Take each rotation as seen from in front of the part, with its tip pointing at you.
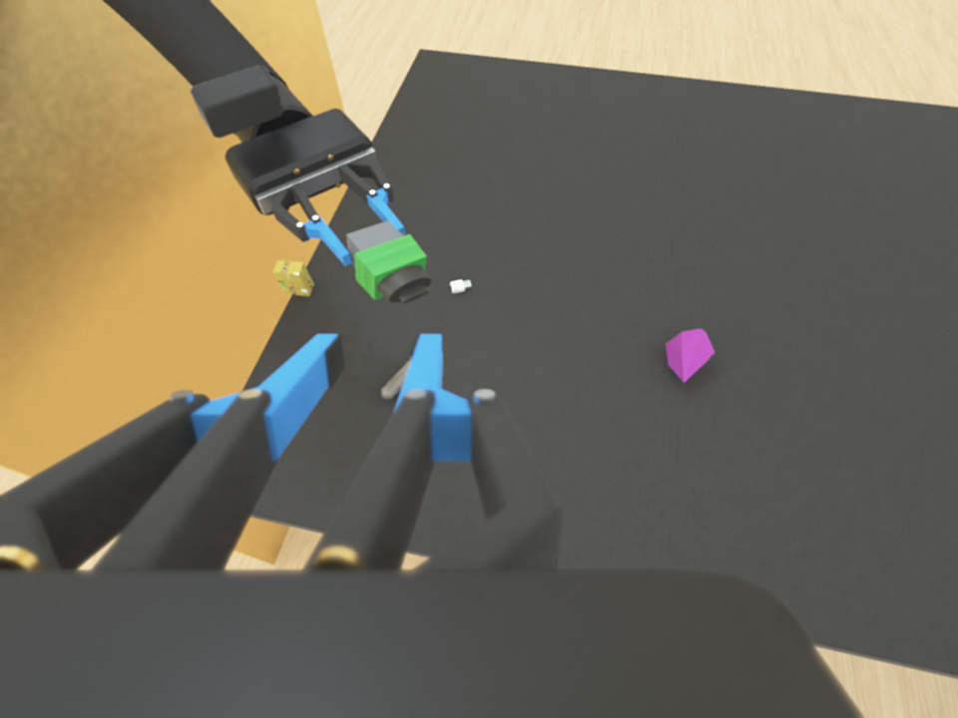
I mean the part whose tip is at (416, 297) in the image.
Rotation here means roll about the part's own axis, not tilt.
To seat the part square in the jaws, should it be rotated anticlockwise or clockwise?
anticlockwise
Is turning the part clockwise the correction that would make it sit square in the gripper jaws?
no
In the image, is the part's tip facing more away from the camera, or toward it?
toward
